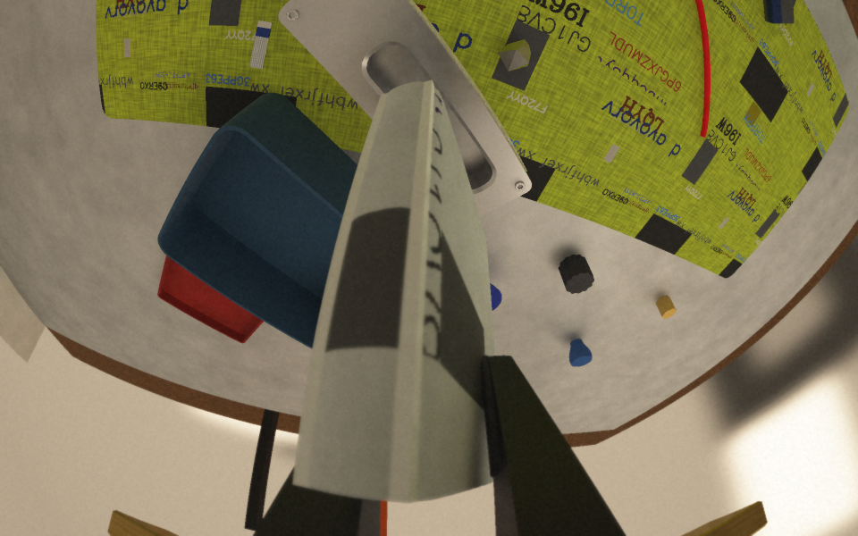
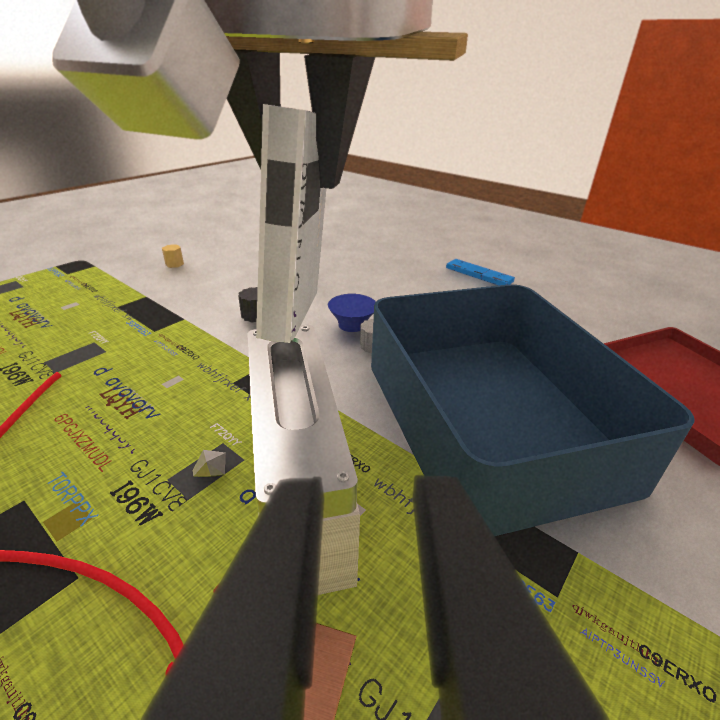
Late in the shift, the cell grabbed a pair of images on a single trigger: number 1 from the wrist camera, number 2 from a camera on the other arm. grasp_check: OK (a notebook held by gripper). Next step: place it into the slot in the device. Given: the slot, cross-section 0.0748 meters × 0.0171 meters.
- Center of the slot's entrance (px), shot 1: (435, 123)
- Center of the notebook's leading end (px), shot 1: (444, 184)
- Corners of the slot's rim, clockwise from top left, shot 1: (358, 65), (394, 38), (498, 178), (466, 196)
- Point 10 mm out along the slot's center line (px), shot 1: (435, 133)
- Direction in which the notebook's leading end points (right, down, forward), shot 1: [0.03, -0.82, 0.57]
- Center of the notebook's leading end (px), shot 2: (290, 310)
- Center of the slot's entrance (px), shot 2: (290, 377)
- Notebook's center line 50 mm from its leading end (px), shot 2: (297, 204)
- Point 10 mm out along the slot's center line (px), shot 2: (289, 361)
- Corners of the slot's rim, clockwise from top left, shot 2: (269, 340), (298, 337), (318, 423), (280, 429)
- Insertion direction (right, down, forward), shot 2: [-0.02, 0.83, 0.56]
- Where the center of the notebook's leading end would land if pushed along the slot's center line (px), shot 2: (294, 367)
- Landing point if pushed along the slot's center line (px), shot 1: (440, 141)
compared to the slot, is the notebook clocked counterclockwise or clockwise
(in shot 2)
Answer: clockwise
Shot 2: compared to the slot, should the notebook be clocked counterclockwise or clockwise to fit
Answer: counterclockwise
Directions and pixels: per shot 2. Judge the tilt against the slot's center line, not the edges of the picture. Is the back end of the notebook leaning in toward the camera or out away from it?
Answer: away
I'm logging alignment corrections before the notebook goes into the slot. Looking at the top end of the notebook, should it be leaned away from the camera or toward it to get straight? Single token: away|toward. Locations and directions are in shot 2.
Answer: toward
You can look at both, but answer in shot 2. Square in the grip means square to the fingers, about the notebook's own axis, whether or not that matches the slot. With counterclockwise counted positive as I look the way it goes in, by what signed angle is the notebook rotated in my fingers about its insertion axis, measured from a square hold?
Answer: 16°
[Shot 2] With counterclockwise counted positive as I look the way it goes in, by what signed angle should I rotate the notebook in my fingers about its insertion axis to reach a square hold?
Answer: -16°
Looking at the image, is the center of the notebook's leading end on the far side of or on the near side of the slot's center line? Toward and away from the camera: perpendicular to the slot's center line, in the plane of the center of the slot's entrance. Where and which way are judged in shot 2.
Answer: Far side
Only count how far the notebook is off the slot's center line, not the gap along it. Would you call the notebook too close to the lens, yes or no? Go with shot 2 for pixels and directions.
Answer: No
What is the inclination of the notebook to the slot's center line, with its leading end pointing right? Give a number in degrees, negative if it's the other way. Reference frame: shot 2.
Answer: -7
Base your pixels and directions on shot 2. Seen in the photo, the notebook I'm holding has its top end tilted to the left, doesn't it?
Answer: No
